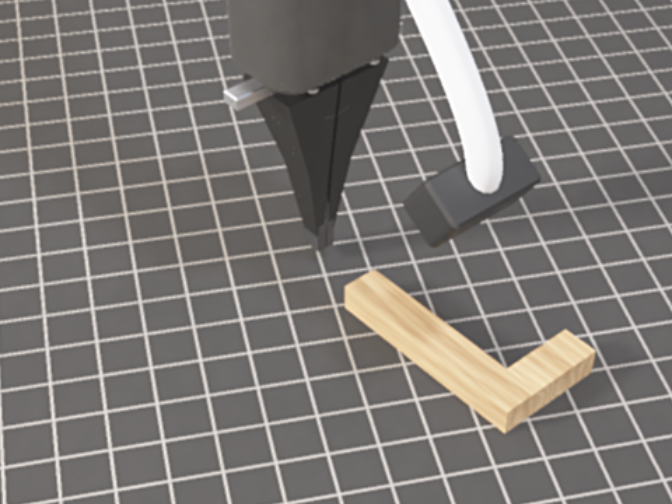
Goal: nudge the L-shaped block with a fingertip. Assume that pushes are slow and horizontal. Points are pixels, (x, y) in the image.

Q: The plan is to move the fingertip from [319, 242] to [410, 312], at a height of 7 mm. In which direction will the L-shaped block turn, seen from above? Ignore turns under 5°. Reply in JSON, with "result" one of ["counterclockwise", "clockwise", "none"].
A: {"result": "none"}

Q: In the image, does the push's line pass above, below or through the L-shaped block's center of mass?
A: Through it

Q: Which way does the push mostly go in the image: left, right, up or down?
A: right
